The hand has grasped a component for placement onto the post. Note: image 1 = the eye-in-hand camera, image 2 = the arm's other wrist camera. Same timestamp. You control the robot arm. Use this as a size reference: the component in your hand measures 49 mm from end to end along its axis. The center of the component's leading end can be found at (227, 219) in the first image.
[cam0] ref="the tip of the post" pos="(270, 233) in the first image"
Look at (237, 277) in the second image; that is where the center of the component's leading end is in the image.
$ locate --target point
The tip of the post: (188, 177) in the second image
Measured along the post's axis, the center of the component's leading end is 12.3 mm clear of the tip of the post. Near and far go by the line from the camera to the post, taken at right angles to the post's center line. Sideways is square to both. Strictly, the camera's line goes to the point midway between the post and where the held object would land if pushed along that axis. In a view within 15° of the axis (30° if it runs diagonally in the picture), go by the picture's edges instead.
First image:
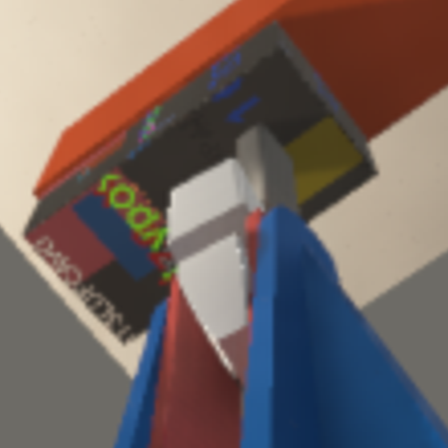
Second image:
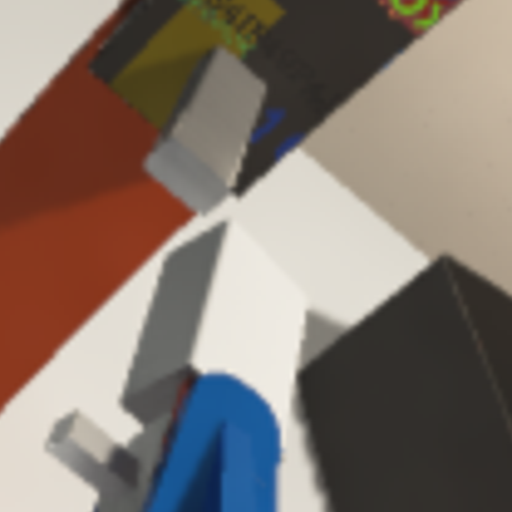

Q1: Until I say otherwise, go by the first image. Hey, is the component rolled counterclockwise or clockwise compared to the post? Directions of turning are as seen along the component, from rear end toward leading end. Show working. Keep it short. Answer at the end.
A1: Across its leading end, its midline runs from (194, 236) to (260, 201)
Matched to the post, that would run from (198, 241) to (256, 196)
So it's rolled about 10° clockwise
Final answer: clockwise

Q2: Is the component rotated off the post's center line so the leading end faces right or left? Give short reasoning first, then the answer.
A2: Leading end at (227, 219)
30 mm back along its center line: (238, 291)
If it were straight, that would be at (224, 328)
The difference has a component of 15.3 px right
At about 8.72 px/mm, that's 15.3 / 8.72 = 1.8 mm
Its rear end leans asin(1.8 / 30) = 3° that way, so its leading end points left
Final answer: left

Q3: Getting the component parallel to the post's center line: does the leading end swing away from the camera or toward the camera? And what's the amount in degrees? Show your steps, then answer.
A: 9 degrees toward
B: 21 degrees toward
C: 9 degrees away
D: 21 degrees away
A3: If it were straight, the component would be seen about 25° from end-on
It's seen about 16° from end-on
Its rear end leans 25 - 16 = 9° toward the camera, so its leading end points away from the camera
Final answer: A

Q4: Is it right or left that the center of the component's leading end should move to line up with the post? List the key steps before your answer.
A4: Leading end at (227, 219), post at (270, 233)
Gap along the axis ≈ 12.3 mm
Pushed straight on, it lands at (228, 185)
Its miss has a component of 41.4 px left
Scale that way ≈ 6.36 px/mm
Offset = 41.4 / 6.36 = 6.5 mm
Final answer: right

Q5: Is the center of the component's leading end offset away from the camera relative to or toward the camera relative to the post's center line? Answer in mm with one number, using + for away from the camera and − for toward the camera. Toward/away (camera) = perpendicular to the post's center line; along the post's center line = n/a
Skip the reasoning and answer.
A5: -8.5

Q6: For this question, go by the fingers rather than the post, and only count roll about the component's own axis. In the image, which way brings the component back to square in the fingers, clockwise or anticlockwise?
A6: anticlockwise
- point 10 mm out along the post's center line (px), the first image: (272, 263)
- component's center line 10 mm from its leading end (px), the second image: (223, 332)
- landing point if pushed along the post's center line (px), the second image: (250, 229)

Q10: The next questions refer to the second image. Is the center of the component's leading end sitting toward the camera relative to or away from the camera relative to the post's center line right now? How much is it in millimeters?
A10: 4.3 mm away
